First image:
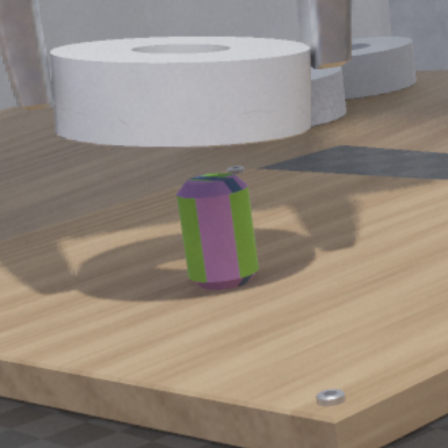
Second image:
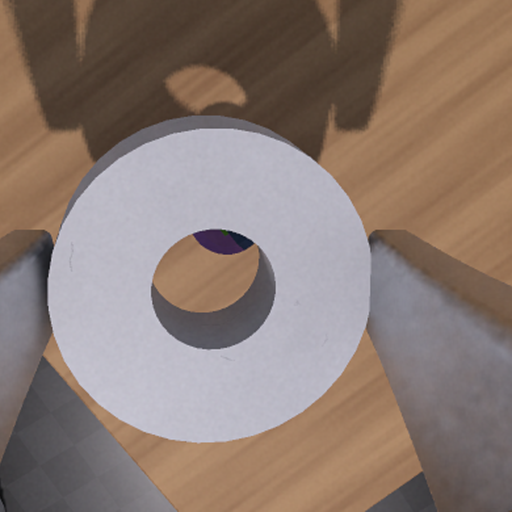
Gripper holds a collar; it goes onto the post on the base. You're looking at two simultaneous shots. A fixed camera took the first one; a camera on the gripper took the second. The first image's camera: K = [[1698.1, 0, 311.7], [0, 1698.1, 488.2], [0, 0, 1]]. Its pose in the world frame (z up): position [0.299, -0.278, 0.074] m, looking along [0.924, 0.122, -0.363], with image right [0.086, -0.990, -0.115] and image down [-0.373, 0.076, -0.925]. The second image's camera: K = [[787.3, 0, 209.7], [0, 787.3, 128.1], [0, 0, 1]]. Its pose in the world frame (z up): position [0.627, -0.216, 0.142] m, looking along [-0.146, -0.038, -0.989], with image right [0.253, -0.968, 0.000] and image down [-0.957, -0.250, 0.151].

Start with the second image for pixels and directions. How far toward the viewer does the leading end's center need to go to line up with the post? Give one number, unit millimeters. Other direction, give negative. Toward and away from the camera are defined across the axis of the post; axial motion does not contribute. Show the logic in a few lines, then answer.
The second image: leading end at (204, 259), post at (227, 220)
The first image: leading end at (183, 128), post at (210, 178)
Let g be the gap along the axis, d the offset away from the second image's camera, and s the offset to the right in the second image
s ≈ -3.8 mm
In the second image it looks 5.5 mm out along the axis: 0.27 g + 0.96 d + 0.05 s = 5.5
In the first image it looks 9.0 mm out along the axis: 0.98 g - 0.18 d + 0.02 s = 9.0
Solving: g = 9.8 mm, d = 3.2 mm
Answer: +3.2
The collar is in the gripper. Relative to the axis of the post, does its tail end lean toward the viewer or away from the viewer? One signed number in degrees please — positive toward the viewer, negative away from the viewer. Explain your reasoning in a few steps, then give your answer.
Leading end at (204, 259)
10 mm back along its center line: (211, 281)
If it were straight, that would be at (203, 282)
The difference has a component of 0.1 px toward the viewer
At about 6.91 px/mm, that's 0.1 / 6.91 = 0.0 mm
Its tail end leans asin(0.0 / 10) = 0° that way
Answer: 0
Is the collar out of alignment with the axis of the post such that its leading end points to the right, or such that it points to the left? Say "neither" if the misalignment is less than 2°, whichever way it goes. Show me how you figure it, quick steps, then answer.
Leading end at (204, 259)
10 mm back along its center line: (211, 281)
If it were straight, that would be at (203, 282)
The difference has a component of 7.8 px to the right
At about 7.2 px/mm, that's 7.8 / 7.2 = 1.1 mm
Its tail end leans asin(1.1 / 10) = 6° that way, so its leading end points to the left
Answer: Left
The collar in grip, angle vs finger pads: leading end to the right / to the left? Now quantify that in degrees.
6° left
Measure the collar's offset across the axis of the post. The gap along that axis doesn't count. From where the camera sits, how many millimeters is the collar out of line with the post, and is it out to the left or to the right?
3.8 mm, to the left
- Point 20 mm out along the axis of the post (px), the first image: (194, 63)
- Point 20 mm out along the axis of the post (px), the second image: (230, 259)
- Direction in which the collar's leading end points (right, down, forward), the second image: [-0.11, -0.14, 0.98]
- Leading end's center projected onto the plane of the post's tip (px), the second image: (204, 240)
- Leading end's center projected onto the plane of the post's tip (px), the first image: (191, 184)
